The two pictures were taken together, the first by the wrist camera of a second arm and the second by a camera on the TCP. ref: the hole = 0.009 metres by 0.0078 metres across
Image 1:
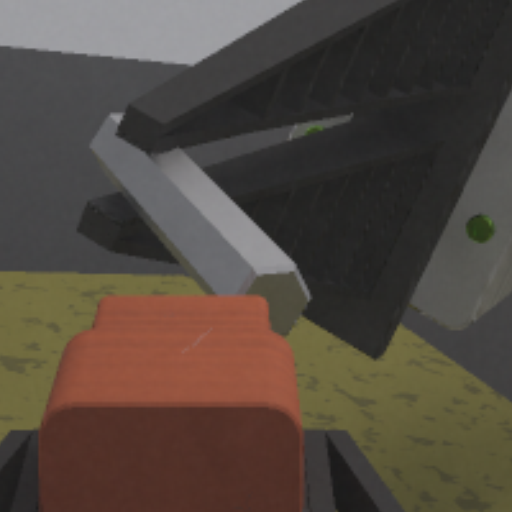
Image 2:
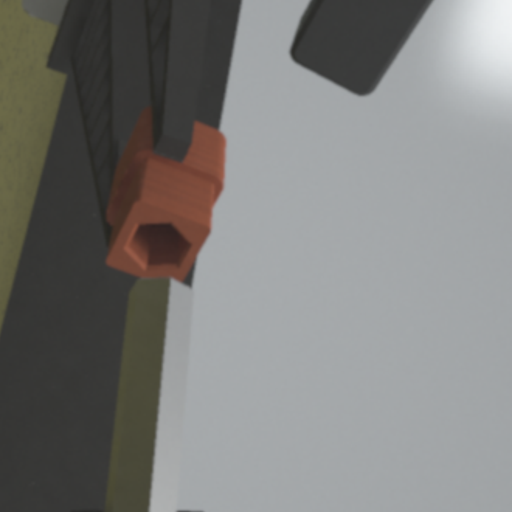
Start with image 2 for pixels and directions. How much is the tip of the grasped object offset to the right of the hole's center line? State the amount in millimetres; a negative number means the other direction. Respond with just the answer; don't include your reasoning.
1.3

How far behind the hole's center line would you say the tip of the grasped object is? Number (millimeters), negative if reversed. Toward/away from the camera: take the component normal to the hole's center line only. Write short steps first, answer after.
Image 2: tip at [161, 288], hole at [157, 246]
Image 1: tip at [272, 304], hole at [183, 368]
Let g be the gap along the axis, d the offset away from image 2's camera, and s the offset to the right in image 2
s ≈ 1.3 mm
In image 2 it looks 5.1 mm out along the axis: 0.63 g + 0.78 d - 0.01 s = 5.1
In image 1 it looks 7.5 mm across the axis (right is positive): -0.98 d + 0.2 s = 7.5
Solving: g = 17.3 mm, d = -7.4 mm
Answer: -7.4

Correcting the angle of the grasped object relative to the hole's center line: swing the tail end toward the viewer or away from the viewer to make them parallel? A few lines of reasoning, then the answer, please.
If it were straight, the grasped object would be seen about 42° from end-on
It's seen about 66° from end-on
Its tail end leans 66 - 42 = 24° away from the viewer, so its tip points toward the viewer
Answer: Toward
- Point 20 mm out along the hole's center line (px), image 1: [190, 285]
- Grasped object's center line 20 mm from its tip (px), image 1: [192, 217]
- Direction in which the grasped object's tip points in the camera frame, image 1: [0.38, 0.30, -0.87]
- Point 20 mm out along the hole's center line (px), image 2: [144, 343]
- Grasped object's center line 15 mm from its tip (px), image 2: [150, 403]
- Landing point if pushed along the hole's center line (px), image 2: [171, 207]
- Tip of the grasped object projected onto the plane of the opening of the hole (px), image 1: [279, 379]

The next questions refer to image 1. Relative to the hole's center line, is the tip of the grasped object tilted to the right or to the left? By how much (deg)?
22° right

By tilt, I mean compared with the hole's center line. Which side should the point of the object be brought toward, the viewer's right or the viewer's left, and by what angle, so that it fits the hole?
The viewer's left, 22°
